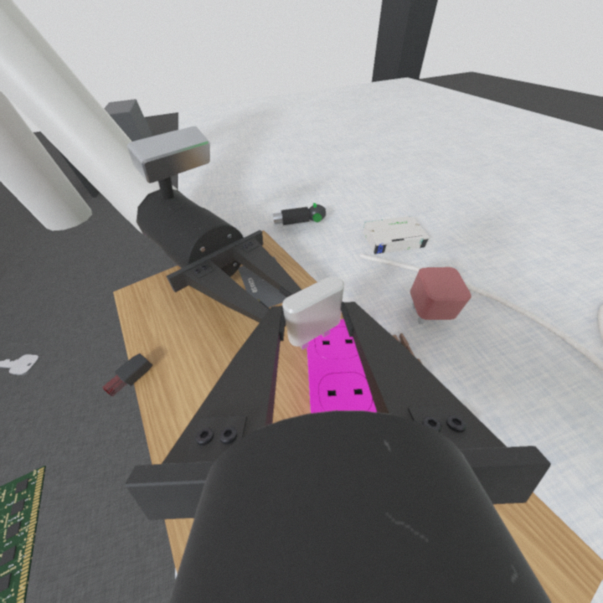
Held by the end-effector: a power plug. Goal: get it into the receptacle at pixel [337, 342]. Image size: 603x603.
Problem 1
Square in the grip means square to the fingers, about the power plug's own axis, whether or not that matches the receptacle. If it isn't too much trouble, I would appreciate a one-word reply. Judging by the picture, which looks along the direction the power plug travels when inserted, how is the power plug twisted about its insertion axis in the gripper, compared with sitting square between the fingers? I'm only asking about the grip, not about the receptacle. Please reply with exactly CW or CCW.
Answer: CCW
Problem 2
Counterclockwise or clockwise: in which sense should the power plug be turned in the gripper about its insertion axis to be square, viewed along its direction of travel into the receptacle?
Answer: Clockwise
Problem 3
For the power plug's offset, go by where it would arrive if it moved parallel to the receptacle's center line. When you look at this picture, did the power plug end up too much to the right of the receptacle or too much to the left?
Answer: left
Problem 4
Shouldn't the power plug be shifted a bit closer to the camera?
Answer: No
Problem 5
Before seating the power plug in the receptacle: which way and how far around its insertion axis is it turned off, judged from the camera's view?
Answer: counterclockwise 30°
